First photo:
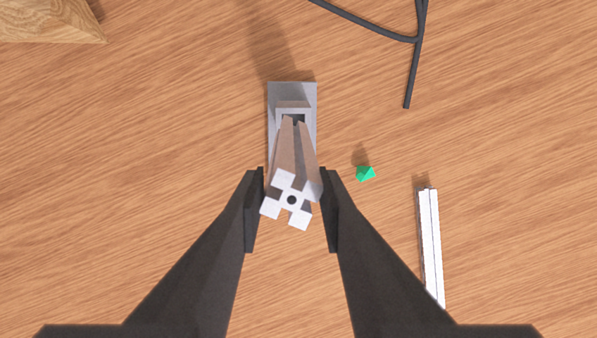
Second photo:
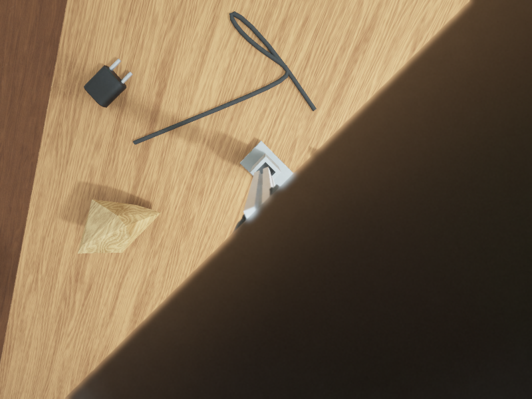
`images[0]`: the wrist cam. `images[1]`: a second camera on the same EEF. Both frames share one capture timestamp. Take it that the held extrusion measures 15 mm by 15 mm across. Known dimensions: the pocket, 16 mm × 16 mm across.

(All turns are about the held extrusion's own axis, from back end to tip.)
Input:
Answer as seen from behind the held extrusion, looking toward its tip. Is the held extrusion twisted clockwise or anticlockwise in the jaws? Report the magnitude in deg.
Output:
22.6 deg clockwise
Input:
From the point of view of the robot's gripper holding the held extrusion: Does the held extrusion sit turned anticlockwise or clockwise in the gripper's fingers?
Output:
clockwise
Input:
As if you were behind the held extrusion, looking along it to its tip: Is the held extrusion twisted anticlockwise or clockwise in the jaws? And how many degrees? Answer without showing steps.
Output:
22.6 deg clockwise
